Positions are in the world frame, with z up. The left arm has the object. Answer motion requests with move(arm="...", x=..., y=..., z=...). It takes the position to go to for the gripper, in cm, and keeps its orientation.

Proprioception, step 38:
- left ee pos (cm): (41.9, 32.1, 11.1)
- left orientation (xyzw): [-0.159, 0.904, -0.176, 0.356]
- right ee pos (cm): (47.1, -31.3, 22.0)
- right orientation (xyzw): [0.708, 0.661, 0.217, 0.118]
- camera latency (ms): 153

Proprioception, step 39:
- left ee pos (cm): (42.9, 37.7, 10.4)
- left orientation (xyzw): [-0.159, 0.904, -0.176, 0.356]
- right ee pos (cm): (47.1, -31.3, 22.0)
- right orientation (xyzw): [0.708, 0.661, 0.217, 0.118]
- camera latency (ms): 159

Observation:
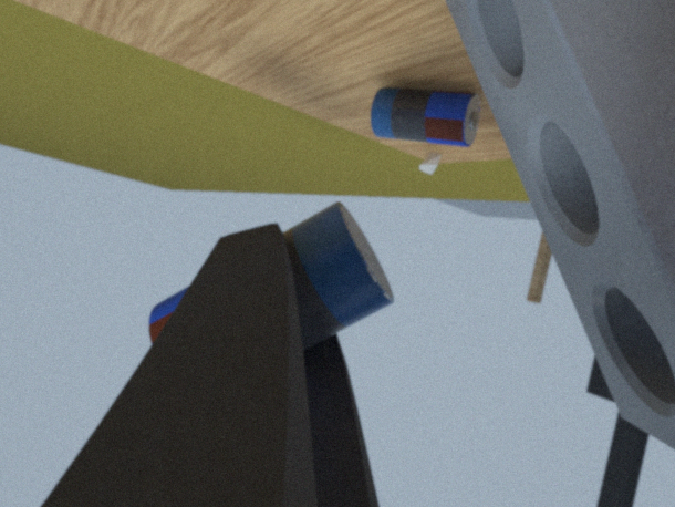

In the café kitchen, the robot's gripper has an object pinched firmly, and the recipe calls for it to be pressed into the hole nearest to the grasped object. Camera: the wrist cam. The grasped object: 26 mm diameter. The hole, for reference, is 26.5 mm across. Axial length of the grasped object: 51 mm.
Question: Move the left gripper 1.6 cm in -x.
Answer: move(arm="left", x=41.3, y=37.7, z=10.4)
